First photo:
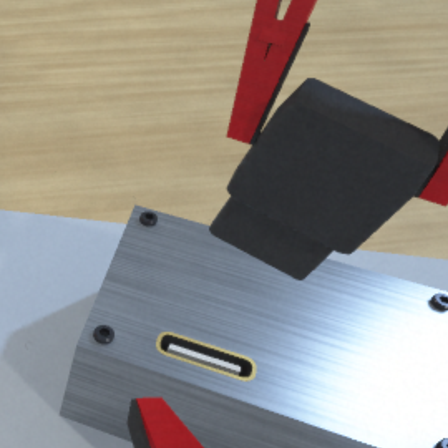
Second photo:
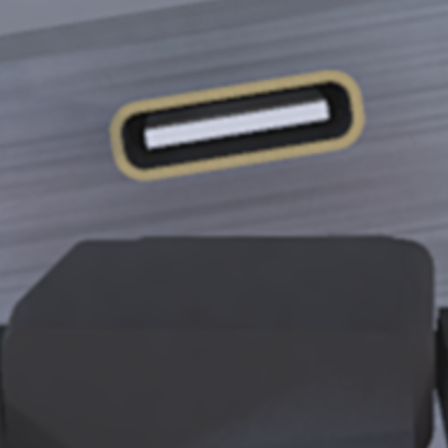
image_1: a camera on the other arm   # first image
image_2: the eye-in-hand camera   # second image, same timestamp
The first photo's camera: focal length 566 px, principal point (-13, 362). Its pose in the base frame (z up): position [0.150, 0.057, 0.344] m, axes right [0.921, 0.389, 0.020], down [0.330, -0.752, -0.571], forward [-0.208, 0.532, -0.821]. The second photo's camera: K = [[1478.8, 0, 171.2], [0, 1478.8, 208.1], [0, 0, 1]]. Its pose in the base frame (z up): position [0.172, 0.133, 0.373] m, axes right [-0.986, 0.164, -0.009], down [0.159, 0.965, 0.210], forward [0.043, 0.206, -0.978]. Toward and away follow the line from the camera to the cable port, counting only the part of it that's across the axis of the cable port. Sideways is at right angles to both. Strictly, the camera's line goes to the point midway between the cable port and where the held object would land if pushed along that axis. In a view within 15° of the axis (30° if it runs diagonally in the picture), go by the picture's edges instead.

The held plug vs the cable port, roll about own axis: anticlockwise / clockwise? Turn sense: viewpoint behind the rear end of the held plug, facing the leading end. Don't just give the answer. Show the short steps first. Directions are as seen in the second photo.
Across its leading end, its midline runs from (128, 267) to (409, 268)
Matched to the cable port, that would run from (129, 283) to (407, 251)
So it's rolled about 7° clockwise
Final answer: clockwise
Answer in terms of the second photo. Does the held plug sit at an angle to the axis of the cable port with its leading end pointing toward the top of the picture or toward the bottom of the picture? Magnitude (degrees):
up, 1°
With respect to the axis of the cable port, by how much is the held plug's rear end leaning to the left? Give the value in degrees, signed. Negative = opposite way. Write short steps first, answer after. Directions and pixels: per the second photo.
Leading end at (266, 267)
30 mm back along its center line: (210, 394)
If it were straight, that would be at (293, 392)
The difference has a component of 82.6 px to the left
At about 16.63 px/mm, that's 82.6 / 16.63 = 5.0 mm
Its rear end leans asin(5.0 / 30) = 10° that way, so its leading end points to the right
Final answer: +10
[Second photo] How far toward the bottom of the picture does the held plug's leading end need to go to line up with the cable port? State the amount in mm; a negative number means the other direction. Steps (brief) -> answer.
Leading end at (266, 267), cable port at (236, 125)
Gap along the axis ≈ 30.2 mm
Pushed straight in, it lands at (249, 192)
Its miss has a component of 66.5 px toward the bottom of the picture
Scale that way ≈ 9.92 px/mm
Offset = 66.5 / 9.92 = 6.7 mm
Final answer: -6.7
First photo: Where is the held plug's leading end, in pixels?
(257, 250)
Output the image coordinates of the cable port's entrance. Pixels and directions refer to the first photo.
(205, 355)
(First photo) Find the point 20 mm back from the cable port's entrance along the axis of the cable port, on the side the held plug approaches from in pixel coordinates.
(235, 303)
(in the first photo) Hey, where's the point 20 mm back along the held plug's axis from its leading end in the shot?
(318, 178)
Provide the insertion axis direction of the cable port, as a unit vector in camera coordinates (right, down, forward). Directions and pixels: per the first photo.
[-0.02, 0.57, 0.82]
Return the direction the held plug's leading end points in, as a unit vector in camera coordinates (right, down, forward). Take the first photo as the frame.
[-0.16, 0.50, 0.85]
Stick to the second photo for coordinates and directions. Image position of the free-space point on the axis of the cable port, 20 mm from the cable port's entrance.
(244, 162)
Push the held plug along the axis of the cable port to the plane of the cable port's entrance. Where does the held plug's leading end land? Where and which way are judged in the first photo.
(209, 335)
